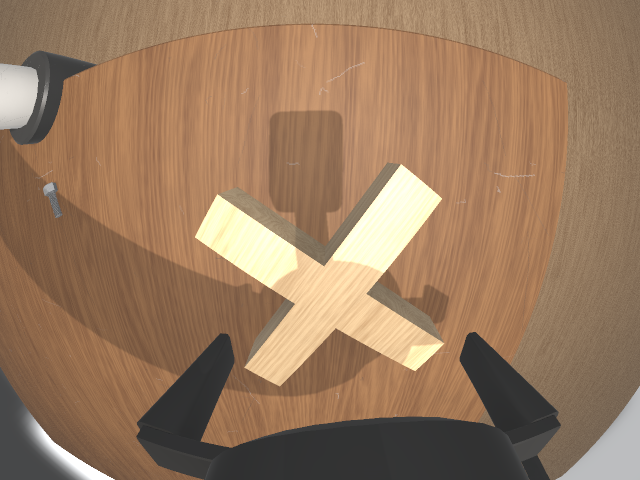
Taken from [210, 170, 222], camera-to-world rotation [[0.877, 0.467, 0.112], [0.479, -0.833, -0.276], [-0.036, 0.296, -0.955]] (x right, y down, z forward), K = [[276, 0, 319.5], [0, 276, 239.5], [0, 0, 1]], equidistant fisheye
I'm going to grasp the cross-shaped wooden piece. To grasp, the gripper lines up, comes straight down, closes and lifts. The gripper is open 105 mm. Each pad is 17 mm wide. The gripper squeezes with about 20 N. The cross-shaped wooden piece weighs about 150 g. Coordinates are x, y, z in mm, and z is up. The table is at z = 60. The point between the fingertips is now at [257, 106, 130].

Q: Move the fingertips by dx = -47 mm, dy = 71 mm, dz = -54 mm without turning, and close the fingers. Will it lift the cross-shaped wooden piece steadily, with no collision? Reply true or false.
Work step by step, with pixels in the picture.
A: Open fingertips: [238, 149] and [433, 151]
Their height above the table: 16 mm
Way in: clear.
The fingers overlap it by 15 mm from their tips.
They only catch its edge, so the first finger pushes it aside.
Answer: false
